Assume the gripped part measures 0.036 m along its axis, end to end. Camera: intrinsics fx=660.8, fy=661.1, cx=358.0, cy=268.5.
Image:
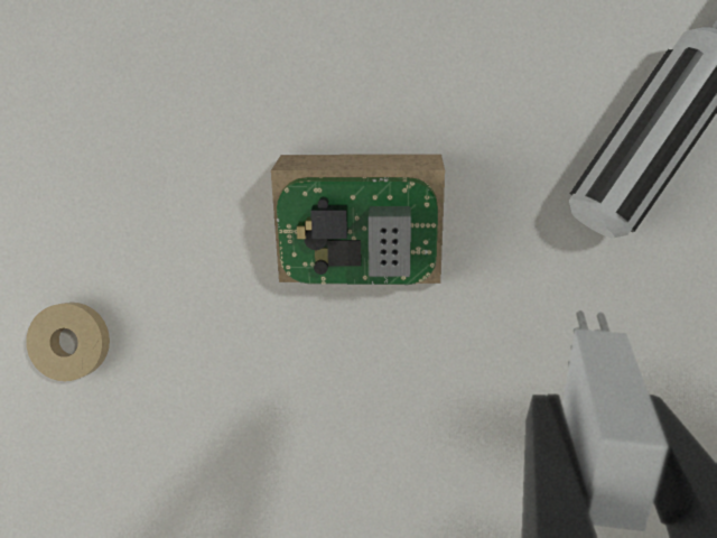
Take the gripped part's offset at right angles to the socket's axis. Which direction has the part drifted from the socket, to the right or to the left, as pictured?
It has drifted to the right.
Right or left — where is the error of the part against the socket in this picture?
Right
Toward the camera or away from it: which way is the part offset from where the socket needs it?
Toward
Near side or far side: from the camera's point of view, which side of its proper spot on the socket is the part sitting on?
Near side
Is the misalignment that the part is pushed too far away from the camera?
No
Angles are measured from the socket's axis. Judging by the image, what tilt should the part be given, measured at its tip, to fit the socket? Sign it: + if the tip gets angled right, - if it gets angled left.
-6.5°
